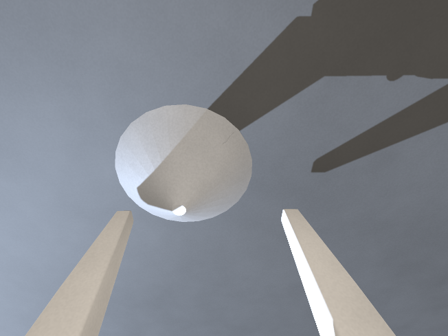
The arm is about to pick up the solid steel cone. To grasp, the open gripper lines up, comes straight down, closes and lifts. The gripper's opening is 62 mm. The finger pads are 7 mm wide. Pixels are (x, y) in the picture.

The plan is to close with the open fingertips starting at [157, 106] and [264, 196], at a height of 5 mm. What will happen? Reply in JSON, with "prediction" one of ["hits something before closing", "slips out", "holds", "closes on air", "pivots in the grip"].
{"prediction": "slips out"}
